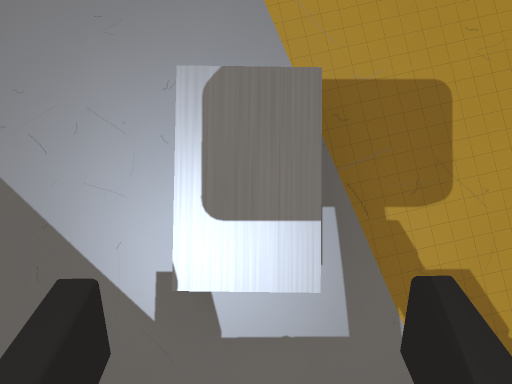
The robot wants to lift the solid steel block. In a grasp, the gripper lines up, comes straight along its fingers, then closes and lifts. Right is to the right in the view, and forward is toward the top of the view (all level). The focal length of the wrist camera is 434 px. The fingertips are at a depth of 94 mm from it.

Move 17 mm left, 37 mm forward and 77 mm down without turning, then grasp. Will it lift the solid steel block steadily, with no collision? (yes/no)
no
